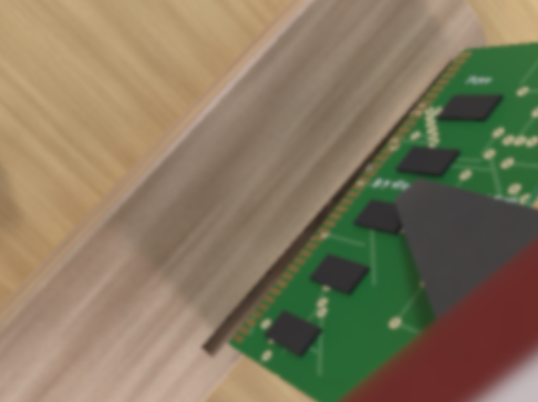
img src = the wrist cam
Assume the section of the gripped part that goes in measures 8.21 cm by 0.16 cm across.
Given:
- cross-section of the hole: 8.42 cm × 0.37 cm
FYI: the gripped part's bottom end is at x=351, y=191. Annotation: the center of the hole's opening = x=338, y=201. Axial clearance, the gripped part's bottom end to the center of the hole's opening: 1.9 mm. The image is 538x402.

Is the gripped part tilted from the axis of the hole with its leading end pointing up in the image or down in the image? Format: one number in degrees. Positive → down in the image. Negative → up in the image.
-2
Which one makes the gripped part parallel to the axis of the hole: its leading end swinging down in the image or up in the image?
down
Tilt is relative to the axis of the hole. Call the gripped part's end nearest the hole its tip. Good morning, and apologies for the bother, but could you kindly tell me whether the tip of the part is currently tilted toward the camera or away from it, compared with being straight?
Toward
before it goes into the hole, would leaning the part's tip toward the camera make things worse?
yes
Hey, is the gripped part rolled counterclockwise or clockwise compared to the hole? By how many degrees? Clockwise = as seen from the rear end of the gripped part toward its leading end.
counterclockwise, 2°
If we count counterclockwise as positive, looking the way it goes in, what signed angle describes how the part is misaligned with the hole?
2°
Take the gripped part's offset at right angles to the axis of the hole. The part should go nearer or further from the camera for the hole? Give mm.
Nearer, 1.8 mm.
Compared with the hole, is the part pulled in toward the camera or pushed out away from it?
Pushed out
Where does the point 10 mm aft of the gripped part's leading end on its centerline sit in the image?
x=382, y=197
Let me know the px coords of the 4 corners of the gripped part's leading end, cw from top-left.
x=457, y=55, x=461, y=60, x=237, y=340, x=232, y=335
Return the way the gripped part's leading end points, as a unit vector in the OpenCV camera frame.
[-0.37, -0.11, 0.92]
